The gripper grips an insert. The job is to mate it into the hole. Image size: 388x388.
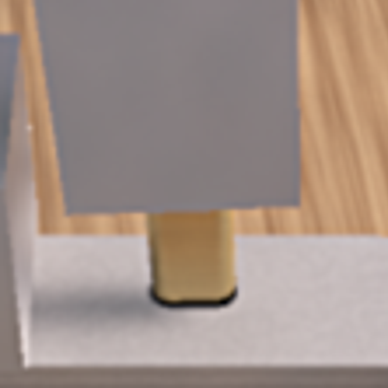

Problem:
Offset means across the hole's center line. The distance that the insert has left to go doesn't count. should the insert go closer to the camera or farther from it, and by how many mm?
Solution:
farther from the camera, 1 mm
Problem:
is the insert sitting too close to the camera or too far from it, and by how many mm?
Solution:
too close to the camera, 1 mm
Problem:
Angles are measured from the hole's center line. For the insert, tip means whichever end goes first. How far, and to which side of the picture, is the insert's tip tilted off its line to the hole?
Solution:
4° to the right
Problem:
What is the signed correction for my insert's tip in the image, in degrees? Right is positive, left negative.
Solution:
-4°
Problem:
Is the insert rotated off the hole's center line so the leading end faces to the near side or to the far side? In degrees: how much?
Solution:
Near side, 5°
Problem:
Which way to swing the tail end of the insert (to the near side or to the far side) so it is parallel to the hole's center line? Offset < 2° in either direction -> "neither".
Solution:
Near side
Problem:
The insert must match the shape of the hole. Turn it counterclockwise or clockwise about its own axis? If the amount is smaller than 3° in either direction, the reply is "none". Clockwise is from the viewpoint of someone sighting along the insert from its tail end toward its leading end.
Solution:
none
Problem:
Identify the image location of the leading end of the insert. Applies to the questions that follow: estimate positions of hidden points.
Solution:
x=194, y=284
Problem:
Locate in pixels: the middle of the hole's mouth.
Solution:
x=193, y=290
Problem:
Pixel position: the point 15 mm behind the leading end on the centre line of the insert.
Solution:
x=184, y=159
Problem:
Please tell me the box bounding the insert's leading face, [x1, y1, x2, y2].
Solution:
[152, 269, 236, 300]
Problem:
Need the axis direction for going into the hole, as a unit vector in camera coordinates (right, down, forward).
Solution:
[0.00, 0.68, 0.73]
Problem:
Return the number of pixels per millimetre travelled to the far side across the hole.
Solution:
8.7
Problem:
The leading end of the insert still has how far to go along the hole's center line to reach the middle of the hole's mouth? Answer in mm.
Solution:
2 mm
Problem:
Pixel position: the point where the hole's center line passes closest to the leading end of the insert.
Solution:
x=193, y=273
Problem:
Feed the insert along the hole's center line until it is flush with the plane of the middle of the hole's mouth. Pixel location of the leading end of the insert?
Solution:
x=194, y=301
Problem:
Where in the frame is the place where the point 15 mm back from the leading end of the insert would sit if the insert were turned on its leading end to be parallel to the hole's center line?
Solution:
x=196, y=169
